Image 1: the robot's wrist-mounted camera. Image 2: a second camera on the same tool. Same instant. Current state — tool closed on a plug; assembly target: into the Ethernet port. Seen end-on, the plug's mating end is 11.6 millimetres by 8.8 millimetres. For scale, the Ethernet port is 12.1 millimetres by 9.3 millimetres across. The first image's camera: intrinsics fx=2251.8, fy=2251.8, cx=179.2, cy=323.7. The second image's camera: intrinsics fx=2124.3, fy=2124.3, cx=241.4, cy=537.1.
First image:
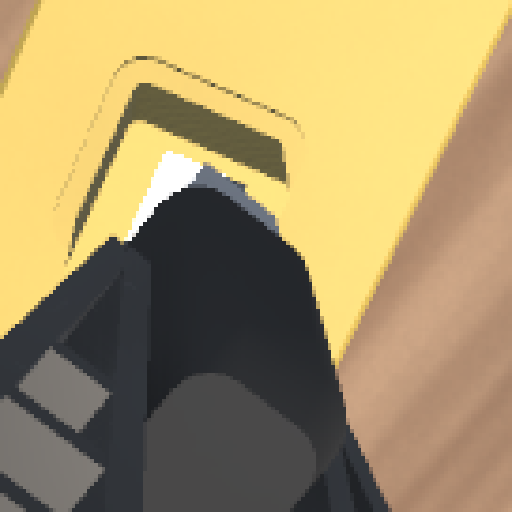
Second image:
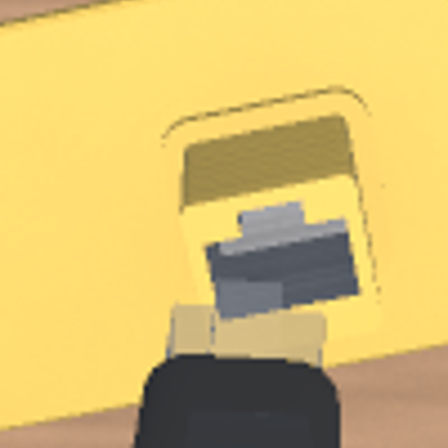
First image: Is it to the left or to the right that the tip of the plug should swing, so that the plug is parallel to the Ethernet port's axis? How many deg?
1° right
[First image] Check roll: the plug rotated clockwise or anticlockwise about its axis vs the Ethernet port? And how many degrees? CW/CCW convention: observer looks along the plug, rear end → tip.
15° clockwise
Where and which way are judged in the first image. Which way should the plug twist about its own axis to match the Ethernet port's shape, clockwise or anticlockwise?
Anticlockwise
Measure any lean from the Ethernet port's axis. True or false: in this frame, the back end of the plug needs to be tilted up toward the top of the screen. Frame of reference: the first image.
False
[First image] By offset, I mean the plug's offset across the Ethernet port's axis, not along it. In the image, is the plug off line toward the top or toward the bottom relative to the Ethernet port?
Toward the top
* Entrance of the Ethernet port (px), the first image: (176, 233)
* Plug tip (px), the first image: (192, 247)
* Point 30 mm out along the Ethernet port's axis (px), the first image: (171, 347)
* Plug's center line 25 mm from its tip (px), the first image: (198, 336)
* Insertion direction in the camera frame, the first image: [0.01, -0.30, 0.95]
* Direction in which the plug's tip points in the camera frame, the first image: [-0.01, -0.26, 0.96]
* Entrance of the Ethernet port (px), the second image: (282, 269)
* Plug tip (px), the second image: (247, 345)
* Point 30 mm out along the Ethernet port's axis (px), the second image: (290, 427)
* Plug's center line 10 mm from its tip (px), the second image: (242, 401)
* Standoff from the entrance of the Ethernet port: 0.014 m
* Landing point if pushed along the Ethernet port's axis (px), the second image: (246, 276)
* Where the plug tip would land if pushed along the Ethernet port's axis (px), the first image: (192, 200)
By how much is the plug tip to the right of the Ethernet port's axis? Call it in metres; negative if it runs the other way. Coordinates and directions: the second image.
-0.003
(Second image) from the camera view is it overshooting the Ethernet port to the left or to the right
to the left
